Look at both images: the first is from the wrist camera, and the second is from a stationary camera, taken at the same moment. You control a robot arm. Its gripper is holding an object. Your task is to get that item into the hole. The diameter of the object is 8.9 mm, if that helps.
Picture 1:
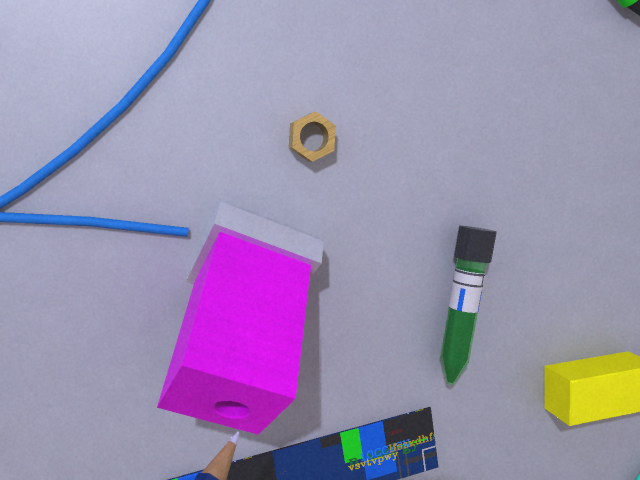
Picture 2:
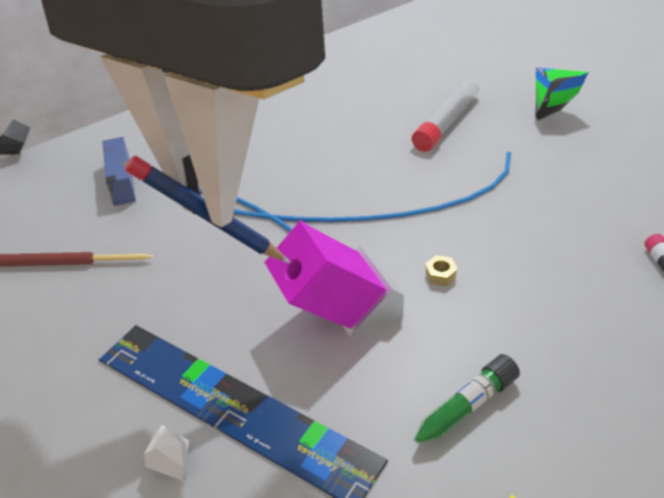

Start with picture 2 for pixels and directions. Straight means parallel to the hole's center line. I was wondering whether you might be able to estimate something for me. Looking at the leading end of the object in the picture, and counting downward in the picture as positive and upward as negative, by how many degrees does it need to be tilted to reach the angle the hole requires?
-7°

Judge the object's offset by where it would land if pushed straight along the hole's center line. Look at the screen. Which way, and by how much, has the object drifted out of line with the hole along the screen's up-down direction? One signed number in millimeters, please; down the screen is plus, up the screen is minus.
-3 mm

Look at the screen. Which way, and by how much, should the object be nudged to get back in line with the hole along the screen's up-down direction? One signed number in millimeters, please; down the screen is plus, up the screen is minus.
+3 mm

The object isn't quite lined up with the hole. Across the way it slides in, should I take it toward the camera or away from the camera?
away

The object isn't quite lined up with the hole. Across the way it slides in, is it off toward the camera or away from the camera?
toward

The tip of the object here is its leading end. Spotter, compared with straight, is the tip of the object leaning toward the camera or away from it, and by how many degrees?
Toward the camera, 17°

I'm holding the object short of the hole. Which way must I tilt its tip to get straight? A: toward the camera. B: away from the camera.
B

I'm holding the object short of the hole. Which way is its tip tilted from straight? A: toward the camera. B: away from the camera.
A
